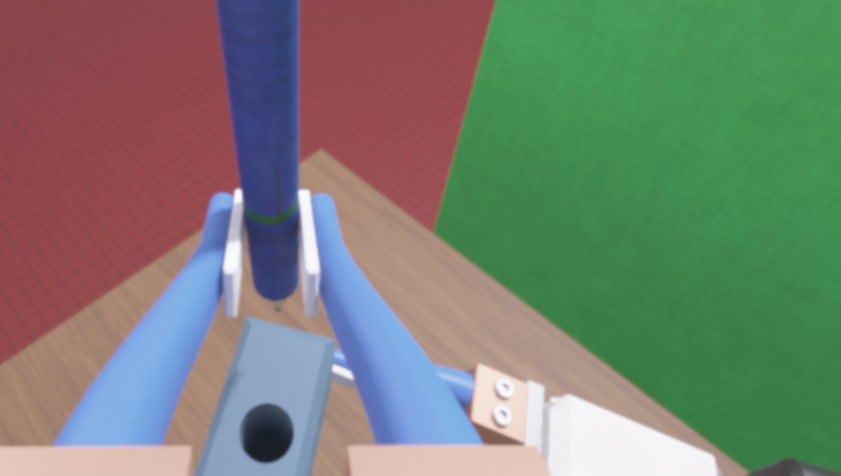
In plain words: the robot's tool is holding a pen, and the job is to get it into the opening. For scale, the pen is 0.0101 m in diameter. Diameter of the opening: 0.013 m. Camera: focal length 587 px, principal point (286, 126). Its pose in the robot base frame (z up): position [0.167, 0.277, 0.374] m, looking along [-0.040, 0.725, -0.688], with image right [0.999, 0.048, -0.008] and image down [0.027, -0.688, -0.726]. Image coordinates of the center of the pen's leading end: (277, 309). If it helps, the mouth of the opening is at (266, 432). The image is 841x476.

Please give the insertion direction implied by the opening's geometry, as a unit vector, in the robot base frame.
[0.01, 0.10, -0.99]

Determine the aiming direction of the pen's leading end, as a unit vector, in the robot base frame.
[0.00, 0.10, -0.99]

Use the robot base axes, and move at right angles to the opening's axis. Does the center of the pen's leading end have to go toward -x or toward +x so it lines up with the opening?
-x

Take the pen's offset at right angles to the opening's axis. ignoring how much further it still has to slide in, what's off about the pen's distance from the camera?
it's too far
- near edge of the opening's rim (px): (269, 463)
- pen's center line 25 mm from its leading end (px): (274, 259)
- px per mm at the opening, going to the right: 4.3
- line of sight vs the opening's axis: 14°
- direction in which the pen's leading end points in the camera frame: [0.02, 0.65, 0.76]
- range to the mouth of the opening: 15.6 cm
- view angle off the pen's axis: 23°
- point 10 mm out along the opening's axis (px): (264, 420)
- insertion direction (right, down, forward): [0.02, 0.65, 0.76]

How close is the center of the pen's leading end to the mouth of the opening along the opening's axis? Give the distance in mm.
Unclear when looking along the axis: about 11 to 28 mm. A look from the side would help.
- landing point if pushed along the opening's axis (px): (279, 336)
